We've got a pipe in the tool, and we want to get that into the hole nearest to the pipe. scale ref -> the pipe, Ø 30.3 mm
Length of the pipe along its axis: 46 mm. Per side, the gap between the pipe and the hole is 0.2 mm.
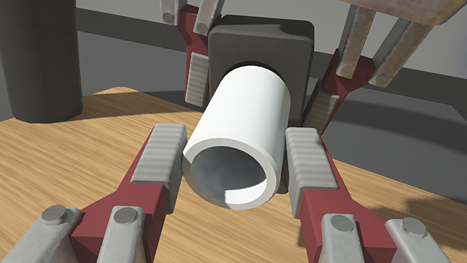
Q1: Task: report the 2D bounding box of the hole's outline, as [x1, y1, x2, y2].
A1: [219, 60, 287, 122]

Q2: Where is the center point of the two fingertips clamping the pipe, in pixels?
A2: (235, 141)

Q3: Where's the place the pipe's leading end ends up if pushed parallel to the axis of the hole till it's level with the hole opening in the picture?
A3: (256, 88)

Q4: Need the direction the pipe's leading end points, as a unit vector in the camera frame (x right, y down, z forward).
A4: [0.21, -0.57, 0.79]

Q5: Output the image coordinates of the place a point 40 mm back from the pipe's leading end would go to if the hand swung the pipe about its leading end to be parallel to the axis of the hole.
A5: (232, 164)

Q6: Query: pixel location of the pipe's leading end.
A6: (253, 100)

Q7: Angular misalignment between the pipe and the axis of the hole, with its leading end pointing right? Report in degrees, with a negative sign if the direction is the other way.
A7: 0

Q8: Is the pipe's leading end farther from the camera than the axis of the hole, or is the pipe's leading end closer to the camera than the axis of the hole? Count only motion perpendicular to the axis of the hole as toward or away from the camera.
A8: Closer

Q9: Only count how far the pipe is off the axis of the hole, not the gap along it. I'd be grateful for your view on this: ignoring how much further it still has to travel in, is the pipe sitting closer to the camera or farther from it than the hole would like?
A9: closer
